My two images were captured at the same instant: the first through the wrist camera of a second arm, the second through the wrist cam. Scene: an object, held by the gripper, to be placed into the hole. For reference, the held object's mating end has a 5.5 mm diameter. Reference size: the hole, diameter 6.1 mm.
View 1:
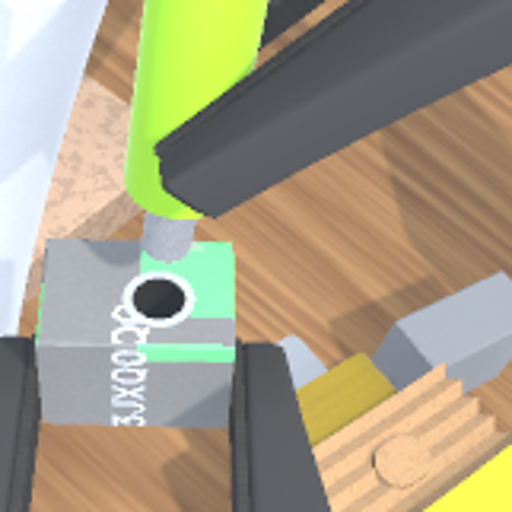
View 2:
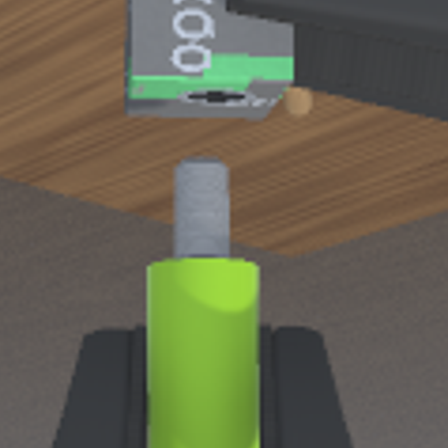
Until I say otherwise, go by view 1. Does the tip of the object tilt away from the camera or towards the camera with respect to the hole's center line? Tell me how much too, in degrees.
away, 0.4 deg
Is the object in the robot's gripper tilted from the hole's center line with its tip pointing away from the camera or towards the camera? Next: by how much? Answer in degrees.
away, 0.4 deg
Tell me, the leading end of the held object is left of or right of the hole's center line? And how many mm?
right, 1 mm
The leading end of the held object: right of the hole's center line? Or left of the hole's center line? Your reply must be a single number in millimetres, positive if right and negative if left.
1
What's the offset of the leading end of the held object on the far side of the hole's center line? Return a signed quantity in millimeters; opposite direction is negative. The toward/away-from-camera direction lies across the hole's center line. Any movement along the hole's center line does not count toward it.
2
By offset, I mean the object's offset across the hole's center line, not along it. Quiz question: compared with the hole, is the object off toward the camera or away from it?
Away from it
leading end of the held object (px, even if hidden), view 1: [165, 249]
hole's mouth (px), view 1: [158, 298]
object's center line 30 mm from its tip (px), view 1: [199, 40]
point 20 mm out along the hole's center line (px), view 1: [161, 174]
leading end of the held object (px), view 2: [201, 160]
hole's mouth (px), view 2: [216, 96]
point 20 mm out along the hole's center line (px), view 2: [215, 290]
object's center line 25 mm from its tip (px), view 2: [203, 405]
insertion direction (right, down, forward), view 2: [0.01, -0.99, 0.12]
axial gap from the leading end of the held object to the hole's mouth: 7 mm
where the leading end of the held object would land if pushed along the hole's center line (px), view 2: [202, 95]
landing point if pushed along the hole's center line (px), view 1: [164, 288]
